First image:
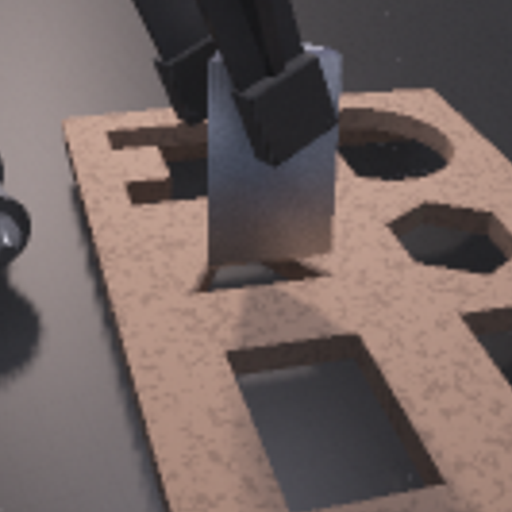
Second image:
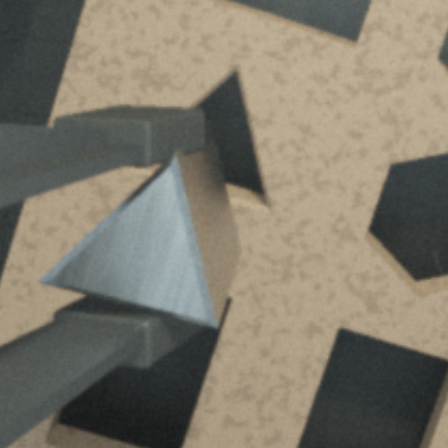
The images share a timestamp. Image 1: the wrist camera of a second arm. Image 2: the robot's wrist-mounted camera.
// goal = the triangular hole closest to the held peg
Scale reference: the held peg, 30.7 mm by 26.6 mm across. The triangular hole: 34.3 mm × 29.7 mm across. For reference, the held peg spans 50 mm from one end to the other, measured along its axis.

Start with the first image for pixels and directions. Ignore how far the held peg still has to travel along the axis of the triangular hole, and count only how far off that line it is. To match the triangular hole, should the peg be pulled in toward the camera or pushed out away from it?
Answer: Pushed out

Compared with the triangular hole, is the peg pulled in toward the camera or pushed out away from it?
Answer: Pulled in

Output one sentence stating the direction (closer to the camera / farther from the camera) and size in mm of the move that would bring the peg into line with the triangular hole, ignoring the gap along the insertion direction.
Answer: Move it 8.3 mm farther from the camera.

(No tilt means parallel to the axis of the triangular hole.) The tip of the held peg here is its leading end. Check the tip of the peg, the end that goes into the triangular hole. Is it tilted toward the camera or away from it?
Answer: Toward the camera

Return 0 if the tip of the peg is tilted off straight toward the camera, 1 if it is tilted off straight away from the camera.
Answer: 0

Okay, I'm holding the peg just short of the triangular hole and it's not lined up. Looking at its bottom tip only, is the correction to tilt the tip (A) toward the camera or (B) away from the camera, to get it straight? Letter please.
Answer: B

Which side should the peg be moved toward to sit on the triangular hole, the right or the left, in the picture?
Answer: left

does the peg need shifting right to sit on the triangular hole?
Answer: no

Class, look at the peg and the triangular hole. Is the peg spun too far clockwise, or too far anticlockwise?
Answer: anticlockwise

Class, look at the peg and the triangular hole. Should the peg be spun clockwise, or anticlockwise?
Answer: clockwise
